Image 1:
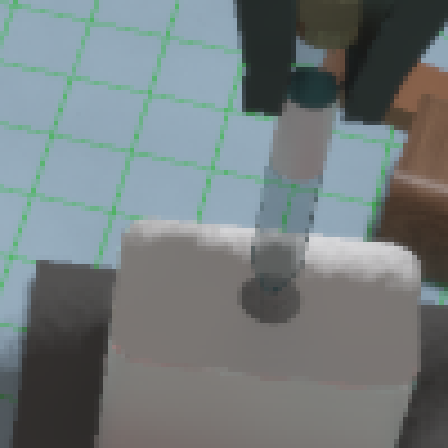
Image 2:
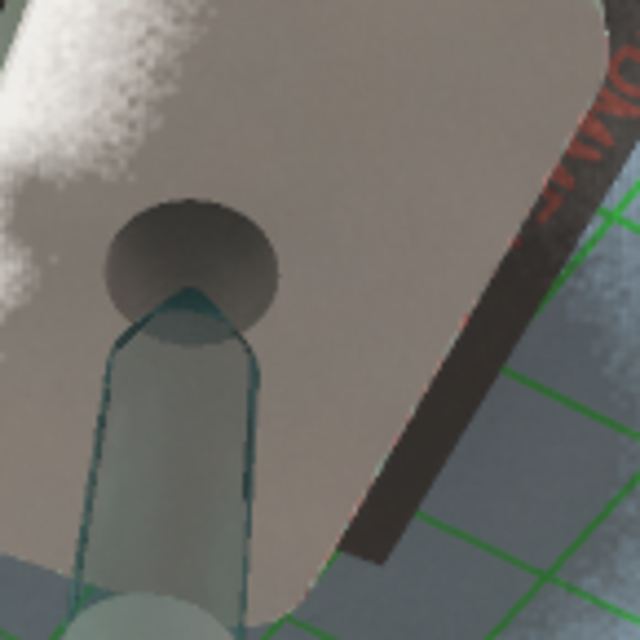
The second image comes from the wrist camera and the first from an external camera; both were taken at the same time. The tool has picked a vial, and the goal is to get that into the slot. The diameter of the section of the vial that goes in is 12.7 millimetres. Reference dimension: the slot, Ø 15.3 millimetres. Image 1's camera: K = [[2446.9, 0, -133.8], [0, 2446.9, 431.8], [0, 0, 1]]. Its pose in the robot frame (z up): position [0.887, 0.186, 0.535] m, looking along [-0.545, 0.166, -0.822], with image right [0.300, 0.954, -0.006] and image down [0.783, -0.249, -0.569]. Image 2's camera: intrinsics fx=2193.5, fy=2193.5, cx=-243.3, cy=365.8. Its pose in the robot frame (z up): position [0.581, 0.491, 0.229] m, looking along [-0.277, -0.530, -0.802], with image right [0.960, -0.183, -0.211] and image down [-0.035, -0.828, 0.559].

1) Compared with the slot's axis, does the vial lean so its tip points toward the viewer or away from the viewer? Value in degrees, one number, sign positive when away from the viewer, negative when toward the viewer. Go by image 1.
0
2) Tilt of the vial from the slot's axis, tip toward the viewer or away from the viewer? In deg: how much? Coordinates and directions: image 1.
0°
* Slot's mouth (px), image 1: [270, 298]
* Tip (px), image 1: [270, 290]
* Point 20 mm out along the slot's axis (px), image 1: [280, 247]
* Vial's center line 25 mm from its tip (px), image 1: [283, 224]
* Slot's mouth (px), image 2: [190, 274]
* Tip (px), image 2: [190, 302]
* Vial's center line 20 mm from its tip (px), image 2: [175, 435]
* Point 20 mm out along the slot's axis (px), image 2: [178, 403]
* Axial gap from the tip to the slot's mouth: 3.8 mm
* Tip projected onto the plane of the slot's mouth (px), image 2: [192, 279]
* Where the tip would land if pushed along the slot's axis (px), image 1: [268, 299]
